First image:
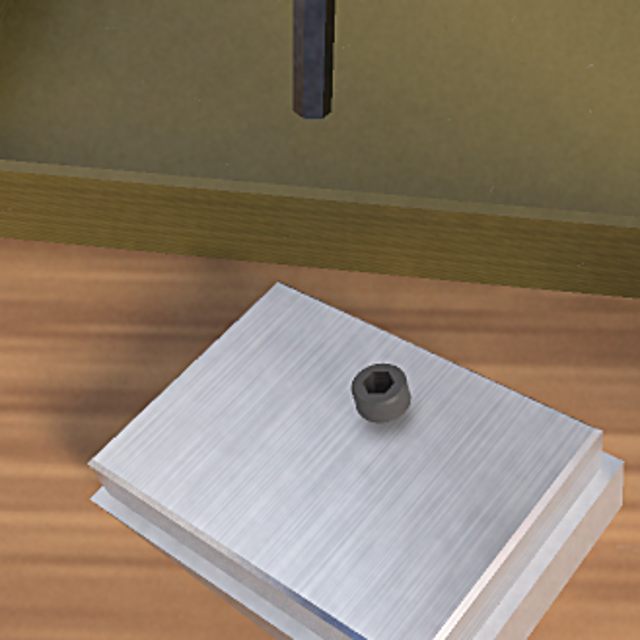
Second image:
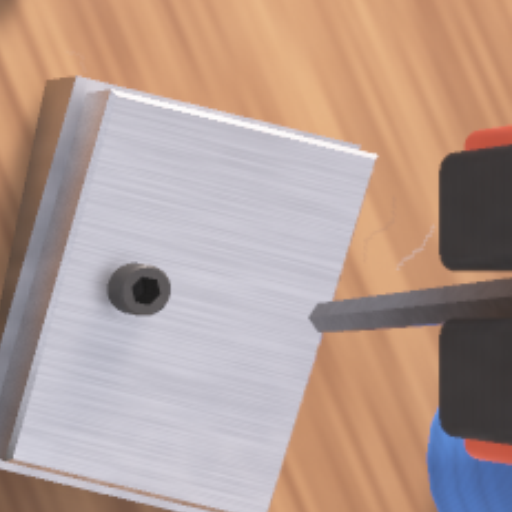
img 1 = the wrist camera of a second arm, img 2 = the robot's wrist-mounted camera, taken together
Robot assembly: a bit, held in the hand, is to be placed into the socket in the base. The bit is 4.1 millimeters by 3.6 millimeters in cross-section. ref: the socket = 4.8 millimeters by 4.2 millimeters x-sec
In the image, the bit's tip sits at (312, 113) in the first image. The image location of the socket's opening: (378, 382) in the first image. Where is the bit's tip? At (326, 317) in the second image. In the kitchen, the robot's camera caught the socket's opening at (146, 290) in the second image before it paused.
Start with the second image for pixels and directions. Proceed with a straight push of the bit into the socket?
Not yet. Tilt the bit's tail end 5° down in the image and 16° farther from the camera, pivoting on its tip. Turn it 14° clockwise, as seen from its tail end. Then guide it straight in.
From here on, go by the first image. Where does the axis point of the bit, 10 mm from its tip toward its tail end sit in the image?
(314, 14)
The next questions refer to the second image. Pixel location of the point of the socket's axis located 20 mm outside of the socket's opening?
(218, 303)
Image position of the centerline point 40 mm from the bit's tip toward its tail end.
(479, 302)
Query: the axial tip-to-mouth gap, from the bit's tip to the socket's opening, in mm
44.0 mm
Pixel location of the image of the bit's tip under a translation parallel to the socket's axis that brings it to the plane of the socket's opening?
(145, 287)
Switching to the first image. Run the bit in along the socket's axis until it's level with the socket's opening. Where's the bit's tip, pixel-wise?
(382, 382)
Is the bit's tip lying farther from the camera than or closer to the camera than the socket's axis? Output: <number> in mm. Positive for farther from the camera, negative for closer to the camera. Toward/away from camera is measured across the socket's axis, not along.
-0.2
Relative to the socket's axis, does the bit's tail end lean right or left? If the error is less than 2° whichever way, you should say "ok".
Right
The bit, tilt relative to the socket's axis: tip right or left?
Left
